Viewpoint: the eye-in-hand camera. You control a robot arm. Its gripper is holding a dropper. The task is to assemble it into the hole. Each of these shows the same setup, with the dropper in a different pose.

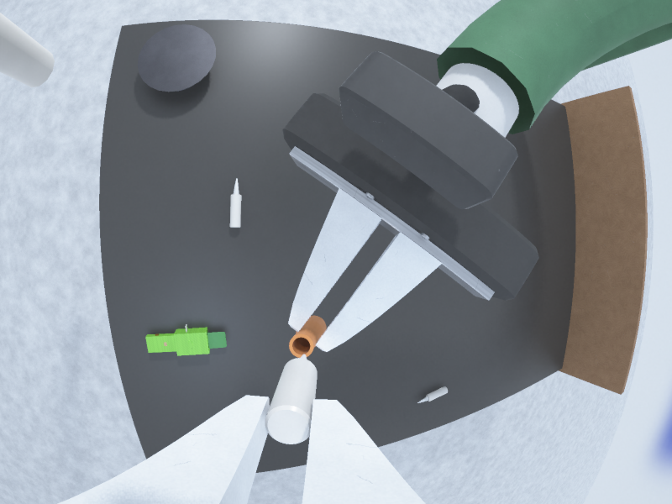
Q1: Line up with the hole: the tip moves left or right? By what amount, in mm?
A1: 2.3 mm left
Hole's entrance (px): [301, 346]
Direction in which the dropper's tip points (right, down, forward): [-0.02, -0.02, 1.00]

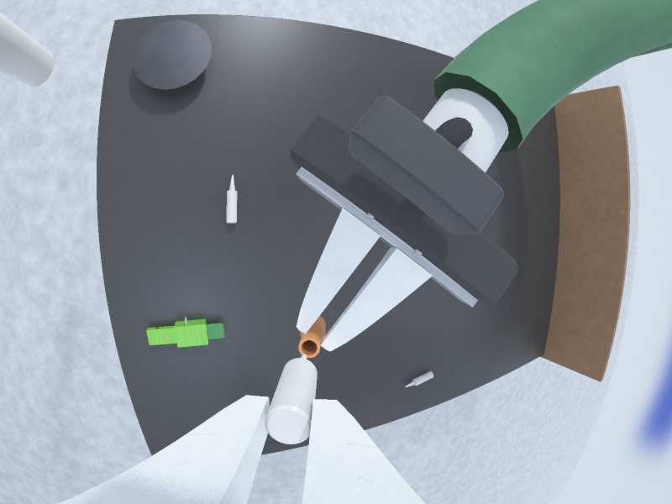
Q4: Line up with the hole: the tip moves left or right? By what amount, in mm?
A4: 0.7 mm right
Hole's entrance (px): [309, 347]
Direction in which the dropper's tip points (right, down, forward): [-0.02, -0.02, 1.00]

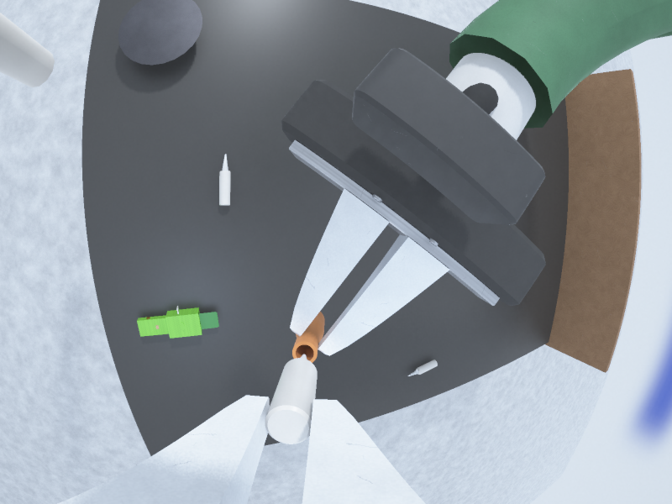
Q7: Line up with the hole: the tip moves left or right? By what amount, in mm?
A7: 0.0 mm
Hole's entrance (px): [304, 353]
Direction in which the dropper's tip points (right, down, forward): [-0.02, -0.02, 1.00]

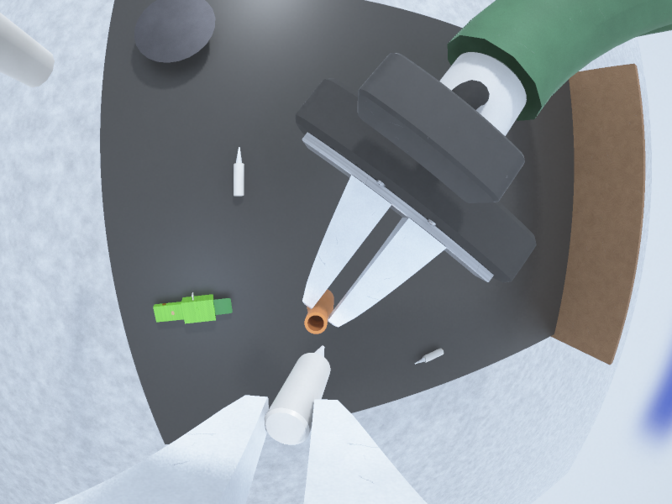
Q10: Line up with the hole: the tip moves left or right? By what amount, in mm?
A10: 6.0 mm left
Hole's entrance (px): [315, 323]
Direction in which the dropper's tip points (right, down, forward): [0.13, -0.11, 0.99]

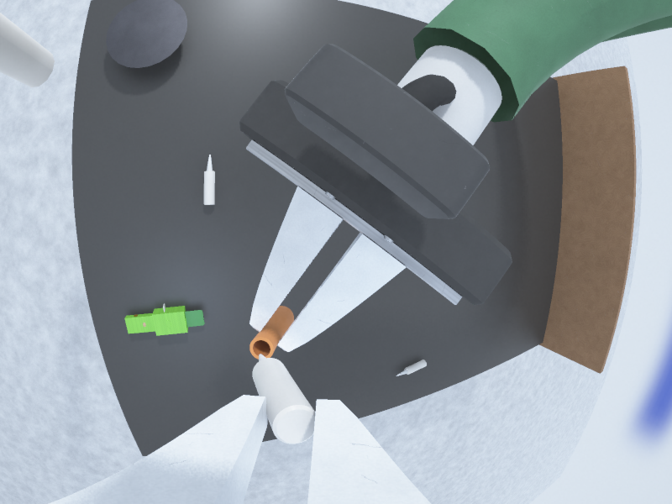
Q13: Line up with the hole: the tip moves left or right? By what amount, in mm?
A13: 1.3 mm left
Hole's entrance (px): [261, 348]
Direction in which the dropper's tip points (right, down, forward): [-0.38, -0.03, 0.93]

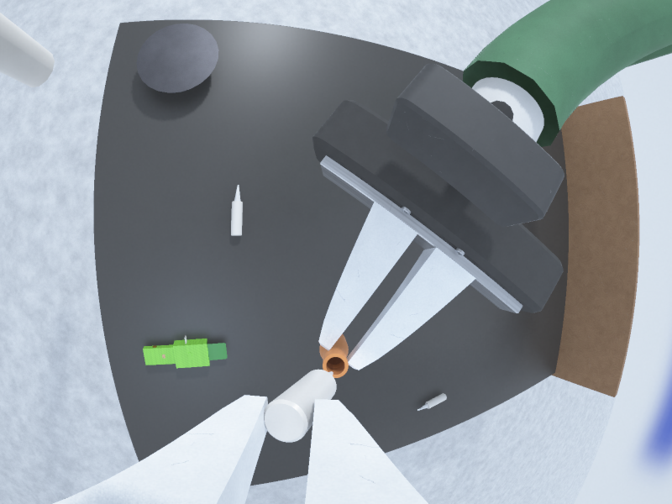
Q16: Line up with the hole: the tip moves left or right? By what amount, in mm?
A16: 2.0 mm right
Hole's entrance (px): [335, 365]
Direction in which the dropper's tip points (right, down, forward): [0.20, 0.13, 0.97]

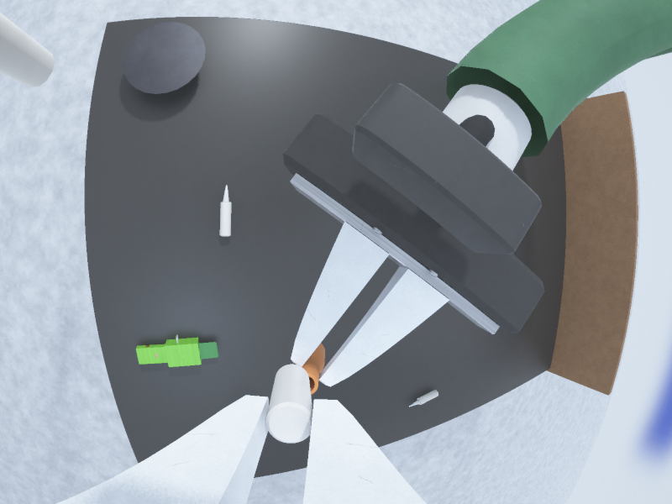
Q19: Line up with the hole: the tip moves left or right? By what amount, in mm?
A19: 8.5 mm right
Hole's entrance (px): [305, 384]
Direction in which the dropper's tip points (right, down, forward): [-0.11, 0.07, 0.99]

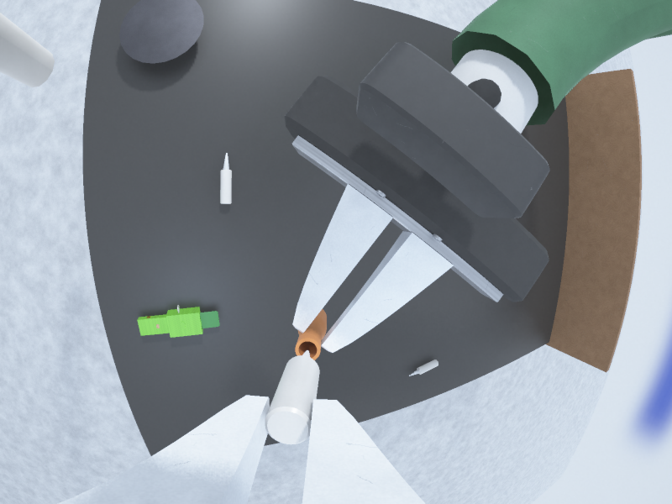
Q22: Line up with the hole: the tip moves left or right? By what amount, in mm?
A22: 0.0 mm
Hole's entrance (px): [307, 350]
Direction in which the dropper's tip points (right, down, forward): [0.01, -0.06, 1.00]
